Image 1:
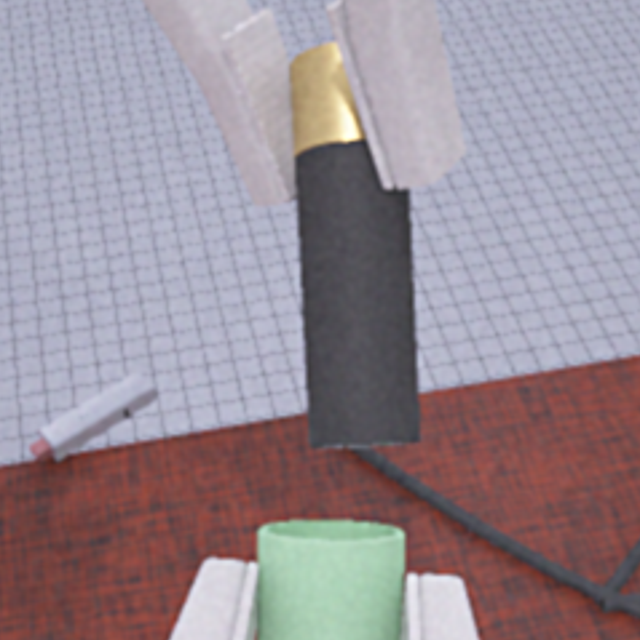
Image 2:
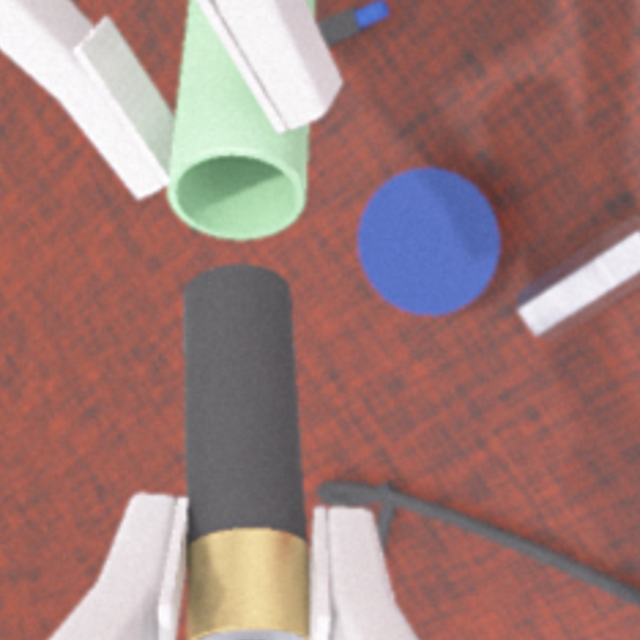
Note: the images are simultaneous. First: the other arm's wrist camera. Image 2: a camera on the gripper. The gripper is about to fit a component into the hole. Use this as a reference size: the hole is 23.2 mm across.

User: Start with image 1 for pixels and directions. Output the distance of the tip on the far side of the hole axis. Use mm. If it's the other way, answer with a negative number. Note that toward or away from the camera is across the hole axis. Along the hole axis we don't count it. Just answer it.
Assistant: +9.4
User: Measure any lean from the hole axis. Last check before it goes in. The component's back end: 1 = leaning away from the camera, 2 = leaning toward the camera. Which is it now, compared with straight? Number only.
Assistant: 1
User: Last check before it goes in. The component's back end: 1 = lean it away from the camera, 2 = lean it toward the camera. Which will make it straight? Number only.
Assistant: 2
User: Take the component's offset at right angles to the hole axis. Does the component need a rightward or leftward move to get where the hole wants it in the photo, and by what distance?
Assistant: Leftward, 5.7 mm
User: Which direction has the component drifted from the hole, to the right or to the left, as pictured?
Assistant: It has drifted to the right.
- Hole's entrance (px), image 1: x=331, y=530
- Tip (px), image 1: x=364, y=446
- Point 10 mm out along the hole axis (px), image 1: x=332, y=475
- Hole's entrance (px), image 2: x=236, y=197
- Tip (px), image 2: x=237, y=294
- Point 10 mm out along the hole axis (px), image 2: x=232, y=239
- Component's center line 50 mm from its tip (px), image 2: x=246, y=534
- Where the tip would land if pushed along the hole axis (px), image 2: x=242, y=233
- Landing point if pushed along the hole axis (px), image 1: x=362, y=524
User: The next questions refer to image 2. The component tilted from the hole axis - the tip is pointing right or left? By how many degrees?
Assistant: Left, 6 degrees
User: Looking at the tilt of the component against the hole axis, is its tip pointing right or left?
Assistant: Left
